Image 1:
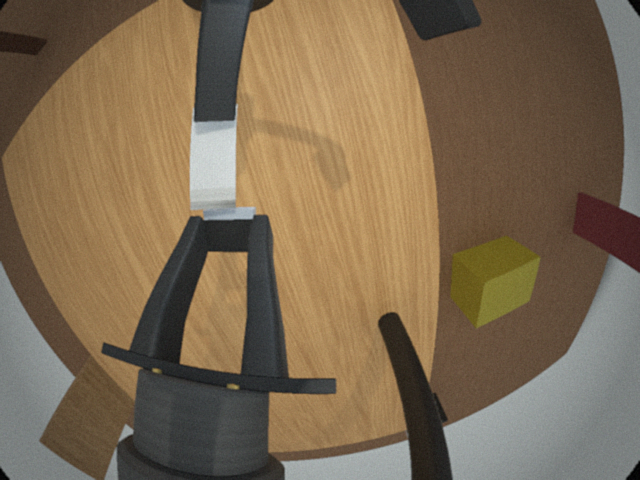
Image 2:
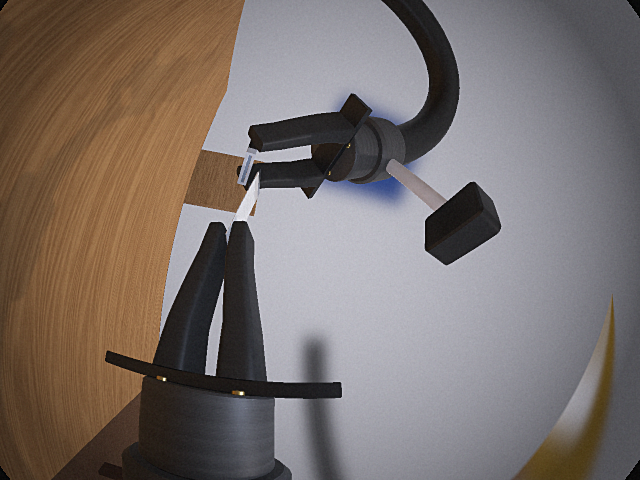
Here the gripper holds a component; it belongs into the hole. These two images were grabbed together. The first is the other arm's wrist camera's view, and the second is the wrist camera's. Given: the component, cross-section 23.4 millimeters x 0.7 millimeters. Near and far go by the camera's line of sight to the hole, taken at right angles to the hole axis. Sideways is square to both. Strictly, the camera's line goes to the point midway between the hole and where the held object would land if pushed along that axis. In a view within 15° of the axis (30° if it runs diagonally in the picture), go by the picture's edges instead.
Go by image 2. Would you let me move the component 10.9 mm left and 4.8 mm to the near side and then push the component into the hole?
No. Tilt the component's back end 10° right, pivoting on its tip. Turn it 13° clockwise, as seen from its back end. Then make that move, and push it straight in.

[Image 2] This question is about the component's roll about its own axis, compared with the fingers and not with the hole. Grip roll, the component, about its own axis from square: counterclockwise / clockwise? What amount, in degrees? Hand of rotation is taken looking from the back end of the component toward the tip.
14° clockwise
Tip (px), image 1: (212, 208)
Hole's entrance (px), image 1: (228, 208)
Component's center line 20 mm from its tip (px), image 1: (212, 168)
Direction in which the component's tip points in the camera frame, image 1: [0.01, 0.99, 0.16]
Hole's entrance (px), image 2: (245, 169)
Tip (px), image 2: (259, 181)
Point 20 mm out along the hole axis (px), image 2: (239, 191)
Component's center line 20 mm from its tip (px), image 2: (248, 202)
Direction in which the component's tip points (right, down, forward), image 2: [0.17, -0.78, 0.60]
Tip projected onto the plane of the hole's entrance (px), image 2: (260, 178)
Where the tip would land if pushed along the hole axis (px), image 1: (213, 214)

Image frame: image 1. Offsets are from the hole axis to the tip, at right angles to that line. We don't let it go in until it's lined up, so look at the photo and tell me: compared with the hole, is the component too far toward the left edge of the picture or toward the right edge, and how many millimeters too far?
Toward the left edge, 8.3 mm

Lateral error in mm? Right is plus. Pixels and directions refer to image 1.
-8.3 mm

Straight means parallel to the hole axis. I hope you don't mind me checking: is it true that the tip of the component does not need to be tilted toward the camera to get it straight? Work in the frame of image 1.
Yes

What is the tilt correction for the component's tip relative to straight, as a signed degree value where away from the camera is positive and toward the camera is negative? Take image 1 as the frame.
+10°
